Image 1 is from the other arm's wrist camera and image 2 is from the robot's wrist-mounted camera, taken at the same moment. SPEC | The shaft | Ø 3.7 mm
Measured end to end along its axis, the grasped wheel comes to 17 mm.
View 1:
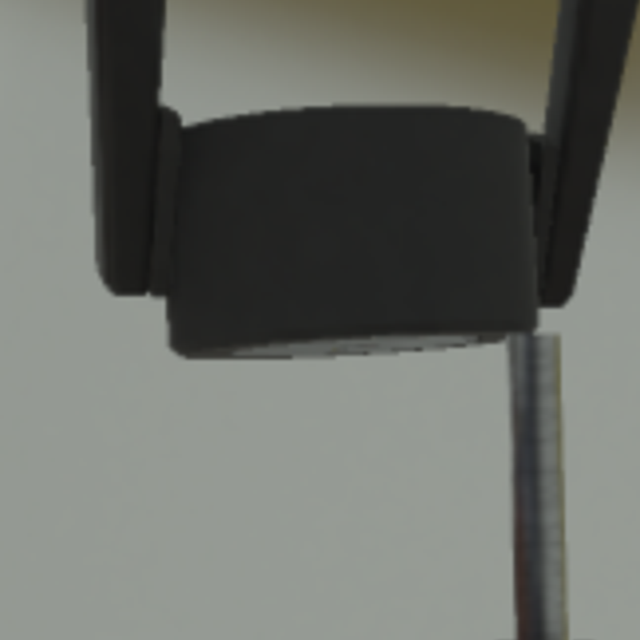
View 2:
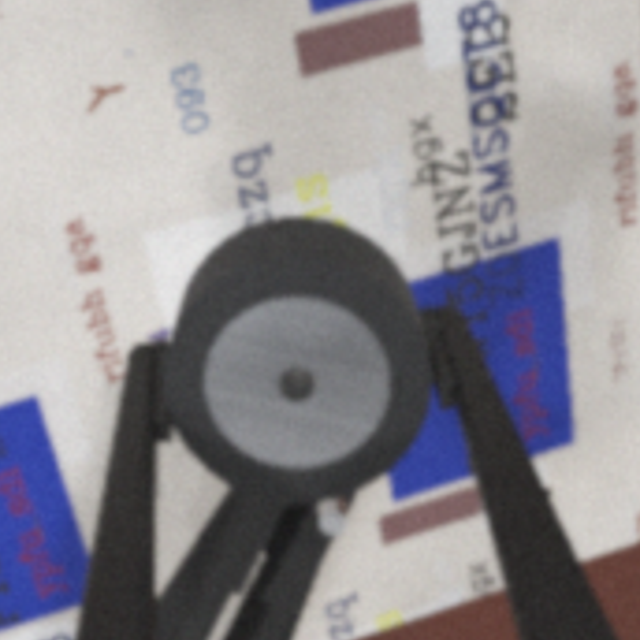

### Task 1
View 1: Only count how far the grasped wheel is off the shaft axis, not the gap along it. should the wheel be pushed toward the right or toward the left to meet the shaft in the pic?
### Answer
toward the right
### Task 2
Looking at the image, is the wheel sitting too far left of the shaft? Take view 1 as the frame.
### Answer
Yes
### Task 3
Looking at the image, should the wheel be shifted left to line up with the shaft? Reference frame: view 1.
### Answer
No
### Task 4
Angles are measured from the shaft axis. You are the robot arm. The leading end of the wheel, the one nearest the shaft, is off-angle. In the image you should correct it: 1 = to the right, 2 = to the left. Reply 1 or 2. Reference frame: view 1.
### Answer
2
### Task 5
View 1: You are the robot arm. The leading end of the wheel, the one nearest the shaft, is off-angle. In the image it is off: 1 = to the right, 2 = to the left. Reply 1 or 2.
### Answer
1
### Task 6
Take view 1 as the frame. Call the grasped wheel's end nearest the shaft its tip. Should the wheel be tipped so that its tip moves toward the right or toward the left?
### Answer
Its tip should move toward the left.
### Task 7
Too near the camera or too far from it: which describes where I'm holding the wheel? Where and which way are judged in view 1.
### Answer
Too far from it.
